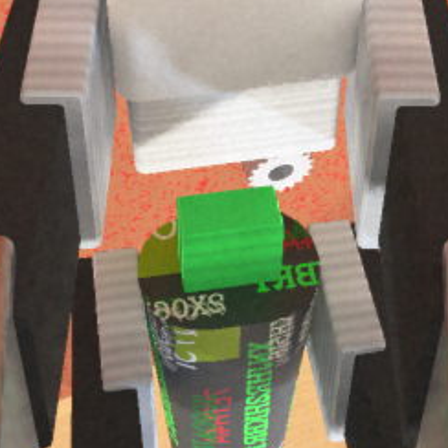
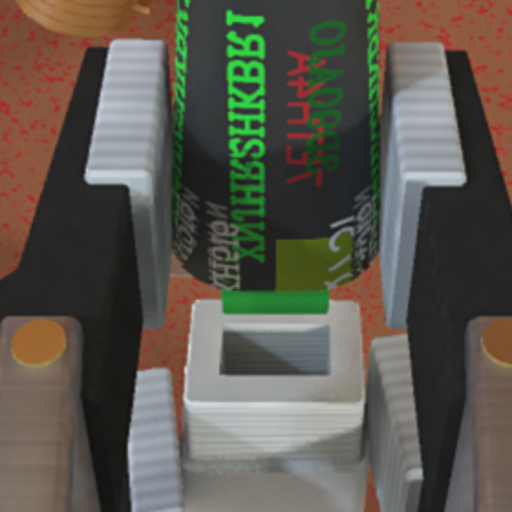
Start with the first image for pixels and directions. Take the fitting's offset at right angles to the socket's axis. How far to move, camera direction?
3.2 mm away from the camera.
